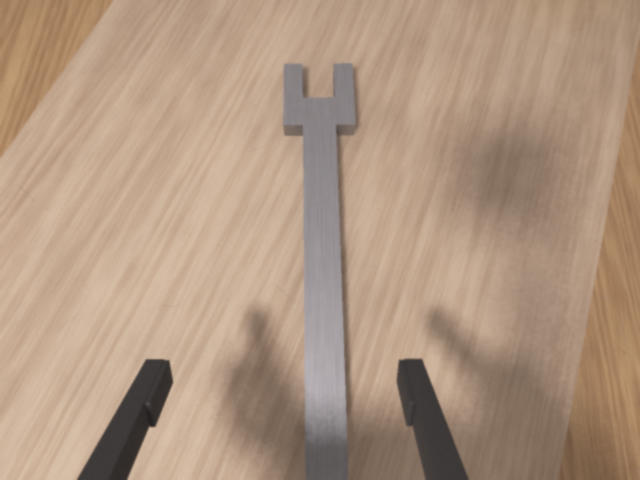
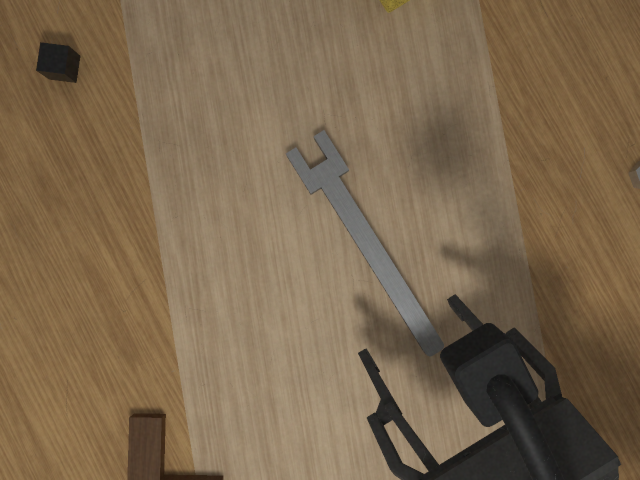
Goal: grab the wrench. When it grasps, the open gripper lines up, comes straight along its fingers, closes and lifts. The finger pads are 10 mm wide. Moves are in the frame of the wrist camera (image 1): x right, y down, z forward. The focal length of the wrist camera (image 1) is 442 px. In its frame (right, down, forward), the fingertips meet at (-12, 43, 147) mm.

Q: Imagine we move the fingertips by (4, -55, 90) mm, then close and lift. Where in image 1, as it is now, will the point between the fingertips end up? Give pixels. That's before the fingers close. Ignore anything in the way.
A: (306, 218)

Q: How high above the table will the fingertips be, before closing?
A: 11 mm

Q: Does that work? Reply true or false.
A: true

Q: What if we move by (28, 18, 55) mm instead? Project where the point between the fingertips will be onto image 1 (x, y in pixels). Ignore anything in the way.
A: (354, 373)

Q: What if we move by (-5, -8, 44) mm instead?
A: (282, 321)
